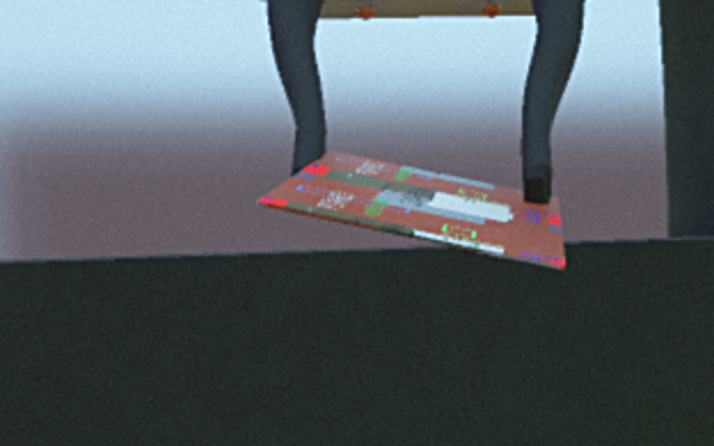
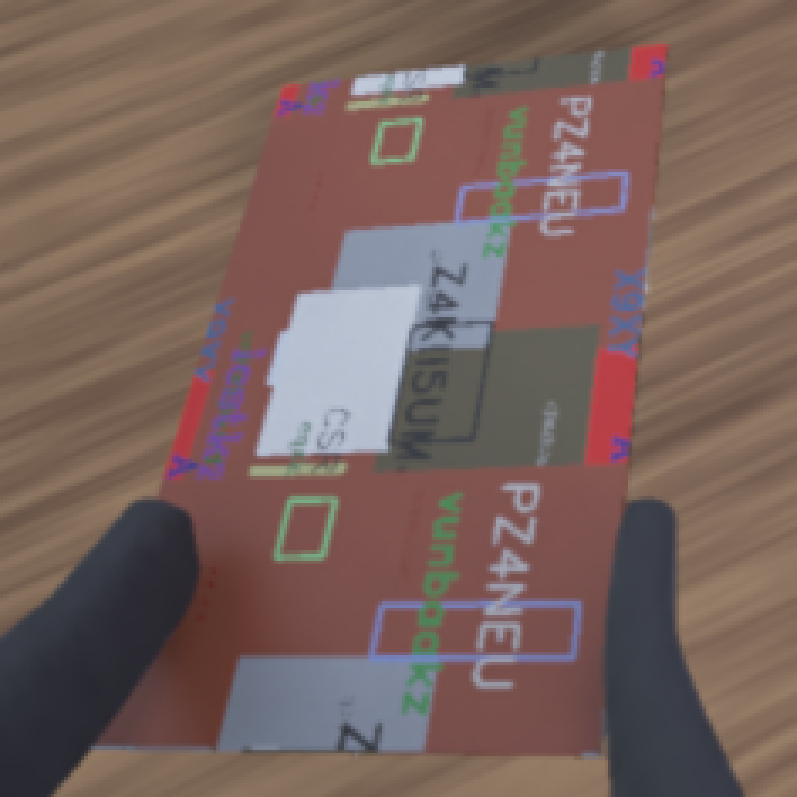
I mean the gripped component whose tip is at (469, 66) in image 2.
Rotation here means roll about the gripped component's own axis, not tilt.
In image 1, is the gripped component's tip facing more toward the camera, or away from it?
Toward
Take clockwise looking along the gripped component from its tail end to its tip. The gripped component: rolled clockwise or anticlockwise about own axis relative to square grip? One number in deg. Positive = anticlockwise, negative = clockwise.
12
